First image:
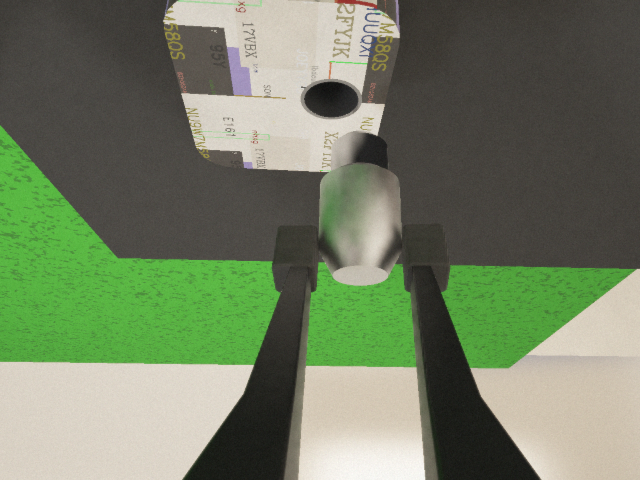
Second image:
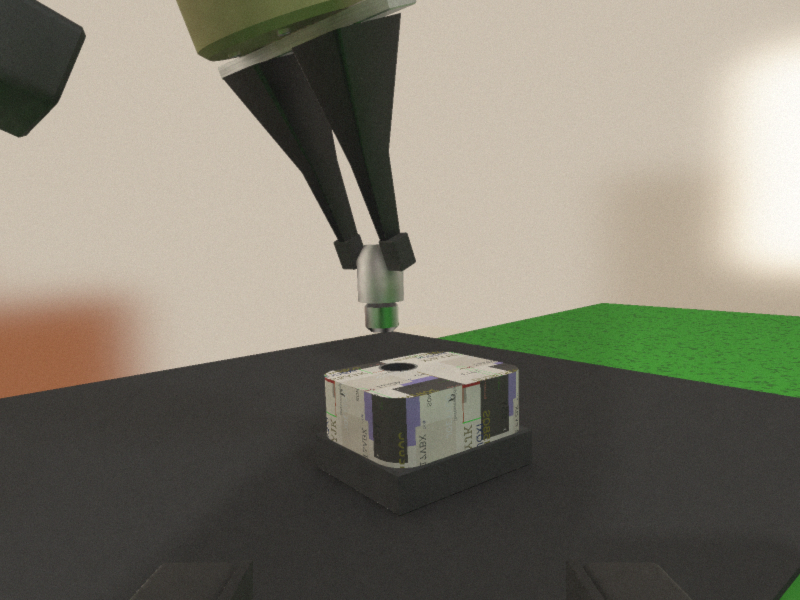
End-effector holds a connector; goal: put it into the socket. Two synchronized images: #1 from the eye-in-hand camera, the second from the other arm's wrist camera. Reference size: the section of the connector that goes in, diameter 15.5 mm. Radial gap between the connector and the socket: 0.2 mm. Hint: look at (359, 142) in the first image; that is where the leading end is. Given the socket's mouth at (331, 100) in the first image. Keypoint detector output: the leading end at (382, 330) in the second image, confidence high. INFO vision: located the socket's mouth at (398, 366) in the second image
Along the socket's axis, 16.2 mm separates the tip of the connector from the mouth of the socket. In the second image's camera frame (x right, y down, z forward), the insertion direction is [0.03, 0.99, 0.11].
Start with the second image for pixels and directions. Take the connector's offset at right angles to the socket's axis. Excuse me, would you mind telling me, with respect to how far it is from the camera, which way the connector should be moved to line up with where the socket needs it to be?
Nearer the camera
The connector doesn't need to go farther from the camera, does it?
No, it doesn't.
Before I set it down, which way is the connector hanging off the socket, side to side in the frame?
Left
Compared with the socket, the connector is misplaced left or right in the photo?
Left
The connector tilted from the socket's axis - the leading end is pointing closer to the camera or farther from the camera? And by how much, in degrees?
0 deg
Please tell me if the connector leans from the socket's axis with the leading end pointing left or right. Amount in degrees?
0 deg
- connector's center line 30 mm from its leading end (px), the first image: (360, 240)
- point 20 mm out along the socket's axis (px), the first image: (330, 157)
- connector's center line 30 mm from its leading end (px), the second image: (379, 265)
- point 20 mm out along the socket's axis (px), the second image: (396, 323)
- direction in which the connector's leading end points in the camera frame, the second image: [0.03, 0.99, 0.11]
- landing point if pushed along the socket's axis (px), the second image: (383, 365)
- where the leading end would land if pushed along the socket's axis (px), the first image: (359, 95)
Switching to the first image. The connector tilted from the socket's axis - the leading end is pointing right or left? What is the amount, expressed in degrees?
0 deg
